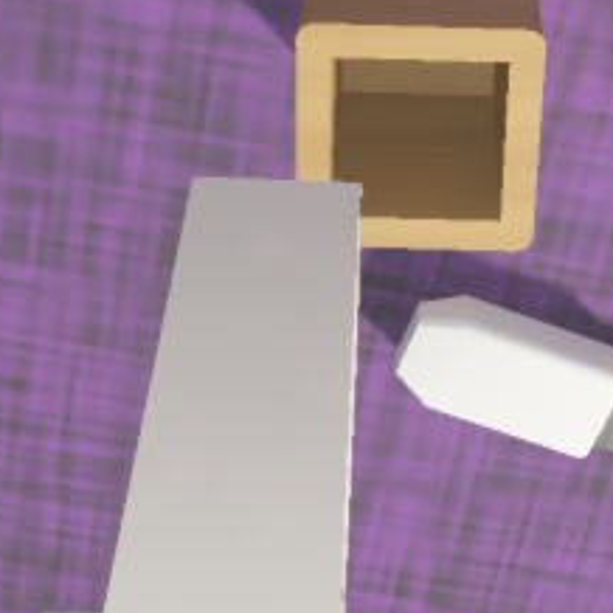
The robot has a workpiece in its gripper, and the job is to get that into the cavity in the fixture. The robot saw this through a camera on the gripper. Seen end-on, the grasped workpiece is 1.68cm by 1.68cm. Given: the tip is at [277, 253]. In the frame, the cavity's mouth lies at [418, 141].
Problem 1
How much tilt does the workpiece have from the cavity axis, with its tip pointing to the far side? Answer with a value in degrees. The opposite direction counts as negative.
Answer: 0
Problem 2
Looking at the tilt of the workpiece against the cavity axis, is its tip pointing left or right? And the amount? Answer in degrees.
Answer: 0°
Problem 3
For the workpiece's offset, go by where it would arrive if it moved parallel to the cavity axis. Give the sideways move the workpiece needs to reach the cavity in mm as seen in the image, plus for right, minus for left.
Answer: +14 mm
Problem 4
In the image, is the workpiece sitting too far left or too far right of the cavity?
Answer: Left
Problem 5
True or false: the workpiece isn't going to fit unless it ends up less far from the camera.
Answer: True
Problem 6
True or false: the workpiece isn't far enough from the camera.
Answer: False
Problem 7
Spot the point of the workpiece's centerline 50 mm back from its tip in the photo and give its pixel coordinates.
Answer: [242, 545]
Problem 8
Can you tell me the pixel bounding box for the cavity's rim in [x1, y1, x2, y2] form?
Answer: [330, 56, 509, 221]
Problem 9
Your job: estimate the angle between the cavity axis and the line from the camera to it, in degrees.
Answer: 26°
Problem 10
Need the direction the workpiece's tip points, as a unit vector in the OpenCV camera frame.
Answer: [-0.02, -0.56, 0.83]
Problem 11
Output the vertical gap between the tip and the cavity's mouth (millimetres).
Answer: 26 mm
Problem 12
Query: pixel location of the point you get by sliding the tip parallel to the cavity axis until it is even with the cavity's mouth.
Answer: [291, 142]
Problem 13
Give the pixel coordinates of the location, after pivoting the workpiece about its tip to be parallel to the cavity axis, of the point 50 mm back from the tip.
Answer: [238, 547]
